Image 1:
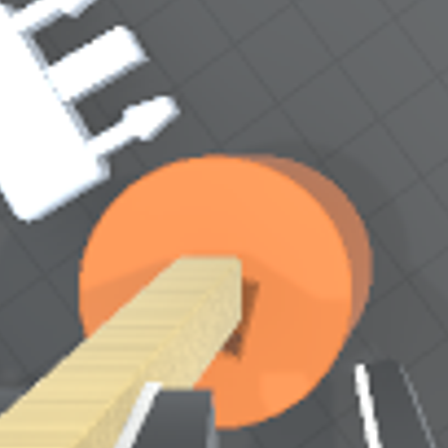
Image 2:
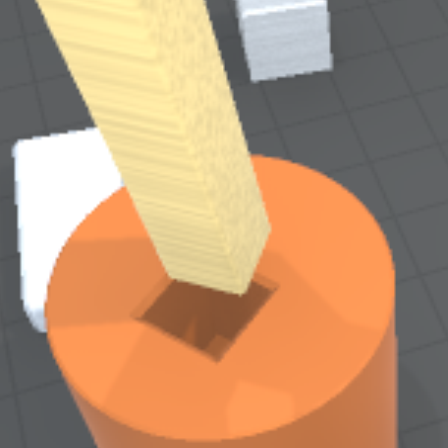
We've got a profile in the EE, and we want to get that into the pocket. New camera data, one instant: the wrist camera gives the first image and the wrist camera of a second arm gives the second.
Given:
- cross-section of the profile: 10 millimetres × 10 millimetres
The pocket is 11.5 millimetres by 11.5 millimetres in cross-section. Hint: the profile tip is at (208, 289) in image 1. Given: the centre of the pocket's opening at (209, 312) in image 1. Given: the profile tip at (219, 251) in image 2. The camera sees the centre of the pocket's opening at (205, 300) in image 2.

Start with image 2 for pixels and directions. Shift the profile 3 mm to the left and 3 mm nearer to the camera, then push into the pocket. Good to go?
Not yet. Tilt the profile's rear end 5° to the right and 6° further from the camera, pivoting on its tip. Turn it 14° clockwise, as seen from its rear end. Then make that move, and slide it straight in.
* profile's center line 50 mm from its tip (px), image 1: (117, 391)
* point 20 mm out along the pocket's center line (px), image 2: (178, 194)
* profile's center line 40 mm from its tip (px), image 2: (133, 24)
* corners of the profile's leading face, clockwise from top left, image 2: (196, 208), (272, 226), (244, 295), (166, 276)
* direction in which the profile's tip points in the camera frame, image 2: [0.02, 0.48, 0.88]
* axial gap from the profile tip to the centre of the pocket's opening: 5 mm
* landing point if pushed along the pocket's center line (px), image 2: (225, 275)
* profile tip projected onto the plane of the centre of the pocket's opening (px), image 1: (215, 286)
